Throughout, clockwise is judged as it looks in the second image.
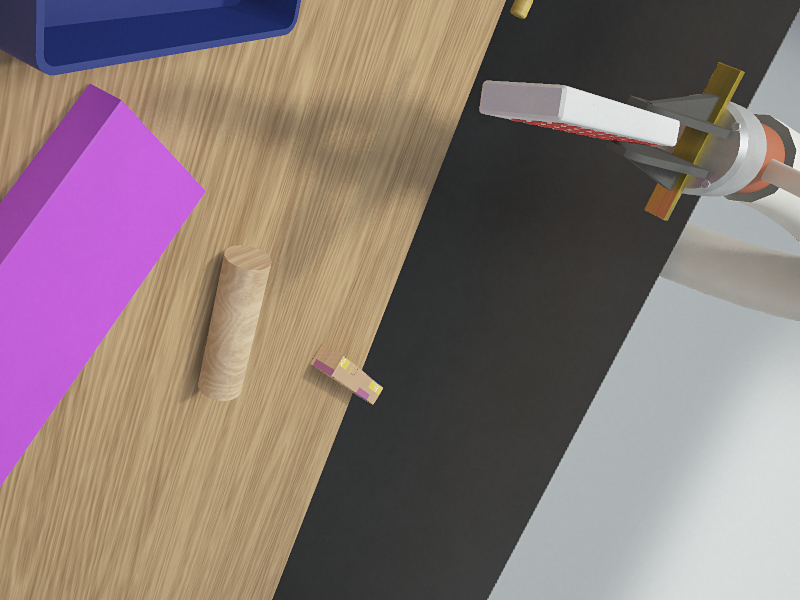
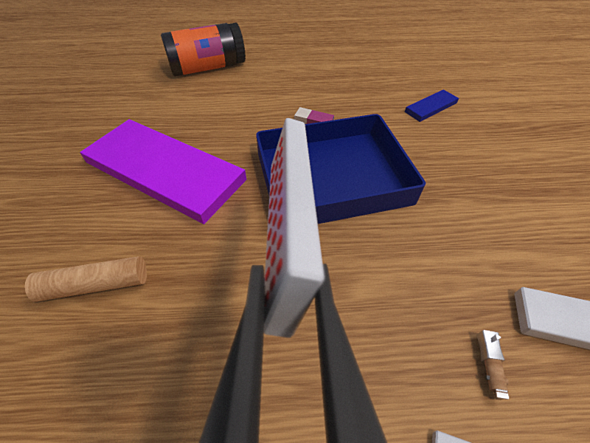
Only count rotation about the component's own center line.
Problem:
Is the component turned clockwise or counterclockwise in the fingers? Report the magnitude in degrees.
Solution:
Clockwise, 17°

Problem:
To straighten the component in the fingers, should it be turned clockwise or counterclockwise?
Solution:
Counterclockwise
